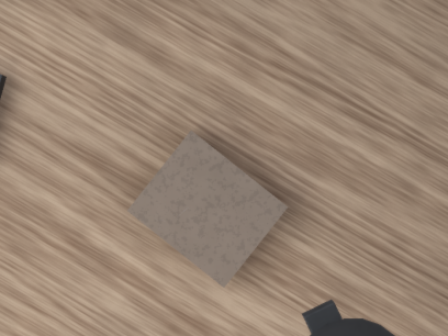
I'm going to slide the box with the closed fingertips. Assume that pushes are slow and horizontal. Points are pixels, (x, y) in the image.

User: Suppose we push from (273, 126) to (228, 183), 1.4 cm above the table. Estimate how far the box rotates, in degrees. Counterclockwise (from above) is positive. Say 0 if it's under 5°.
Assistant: 0

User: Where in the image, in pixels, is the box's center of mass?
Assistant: (207, 208)
